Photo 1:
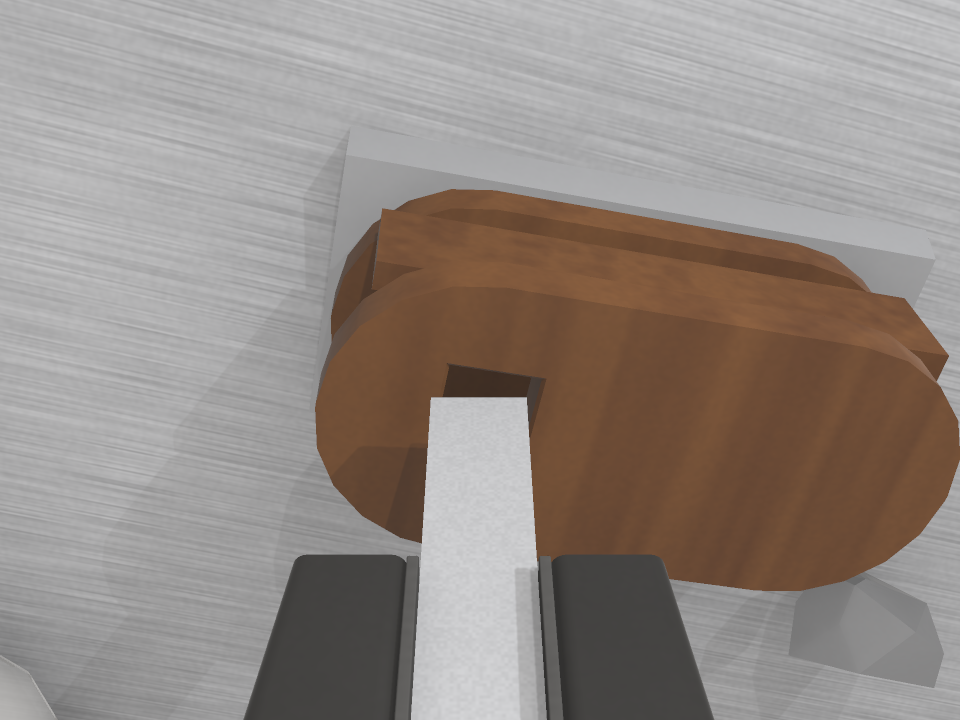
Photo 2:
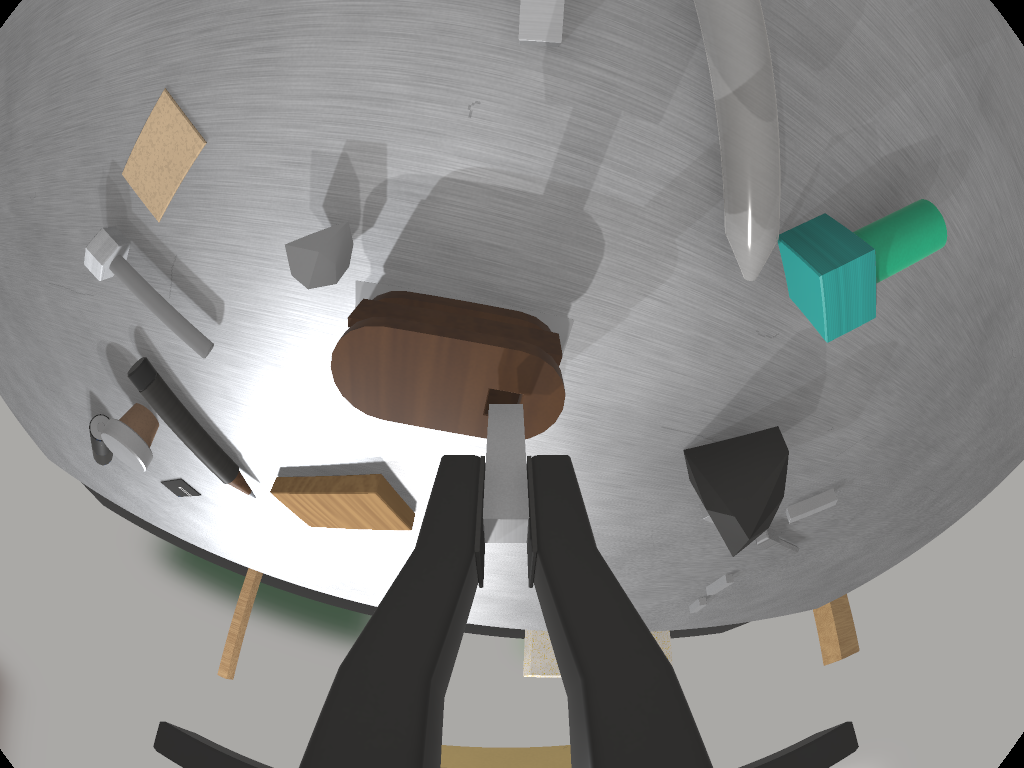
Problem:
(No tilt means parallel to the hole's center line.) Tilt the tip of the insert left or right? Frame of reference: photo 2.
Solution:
Right

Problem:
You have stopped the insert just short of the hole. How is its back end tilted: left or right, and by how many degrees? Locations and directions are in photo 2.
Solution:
Right, 2°

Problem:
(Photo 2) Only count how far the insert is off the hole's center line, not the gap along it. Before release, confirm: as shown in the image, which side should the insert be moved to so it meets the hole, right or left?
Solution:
Left

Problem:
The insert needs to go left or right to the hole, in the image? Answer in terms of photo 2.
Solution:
Left

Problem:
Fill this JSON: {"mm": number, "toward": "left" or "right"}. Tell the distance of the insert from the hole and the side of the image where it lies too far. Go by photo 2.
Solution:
{"mm": 0.9, "toward": "right"}

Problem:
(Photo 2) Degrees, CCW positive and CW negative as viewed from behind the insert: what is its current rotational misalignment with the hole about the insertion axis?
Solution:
11°

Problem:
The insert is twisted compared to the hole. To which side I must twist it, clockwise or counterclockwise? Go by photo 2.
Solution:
Clockwise

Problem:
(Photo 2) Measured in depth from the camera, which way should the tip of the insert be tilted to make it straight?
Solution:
Toward the camera

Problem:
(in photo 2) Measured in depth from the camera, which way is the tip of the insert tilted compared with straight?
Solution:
Away from the camera

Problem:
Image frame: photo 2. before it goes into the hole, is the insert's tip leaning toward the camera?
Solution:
no
